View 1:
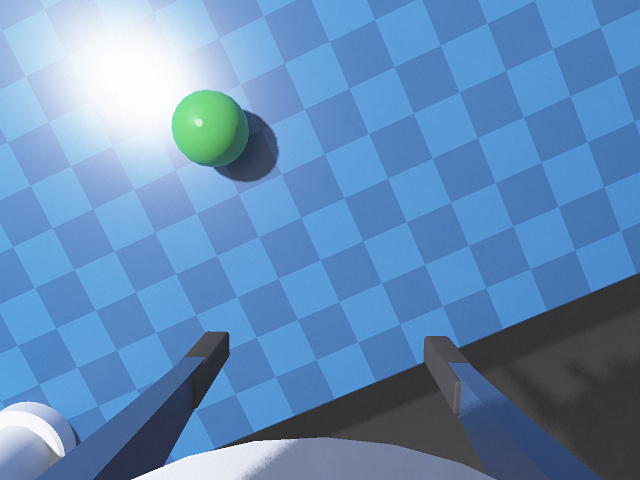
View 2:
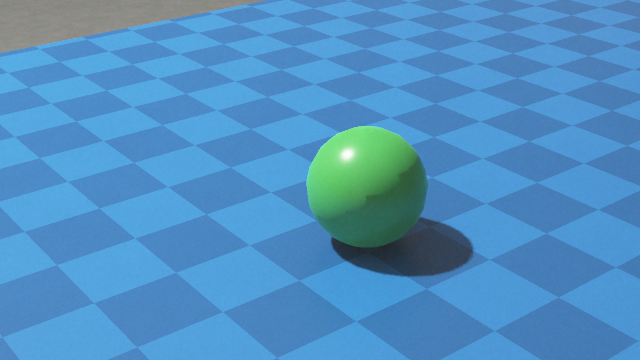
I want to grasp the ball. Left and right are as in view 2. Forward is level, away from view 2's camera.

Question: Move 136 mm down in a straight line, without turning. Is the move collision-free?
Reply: Yes
